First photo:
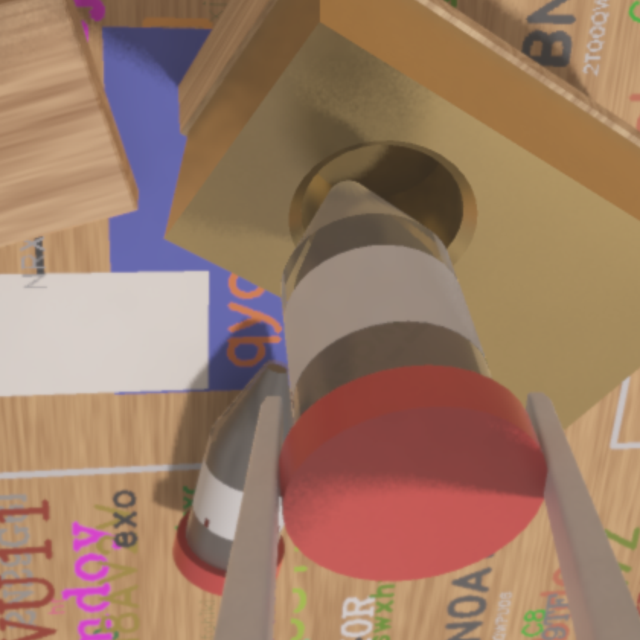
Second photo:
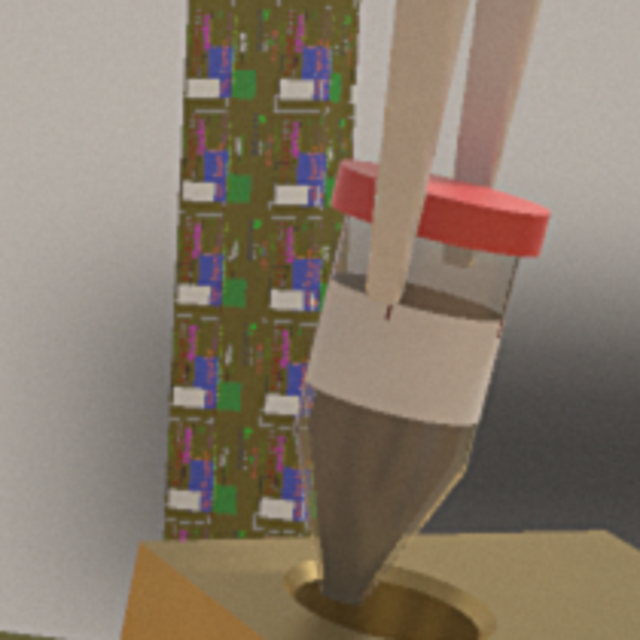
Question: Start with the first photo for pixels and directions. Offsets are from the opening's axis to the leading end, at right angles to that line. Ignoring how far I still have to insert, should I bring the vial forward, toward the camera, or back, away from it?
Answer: I should bring it back.
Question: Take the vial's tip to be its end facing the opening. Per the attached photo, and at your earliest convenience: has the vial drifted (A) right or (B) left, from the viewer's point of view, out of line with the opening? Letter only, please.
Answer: B
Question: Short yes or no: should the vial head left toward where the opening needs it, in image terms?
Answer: No
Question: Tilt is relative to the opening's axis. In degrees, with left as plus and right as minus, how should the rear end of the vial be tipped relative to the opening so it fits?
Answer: +6°
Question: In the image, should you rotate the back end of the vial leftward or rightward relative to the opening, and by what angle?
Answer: Leftward, 6°
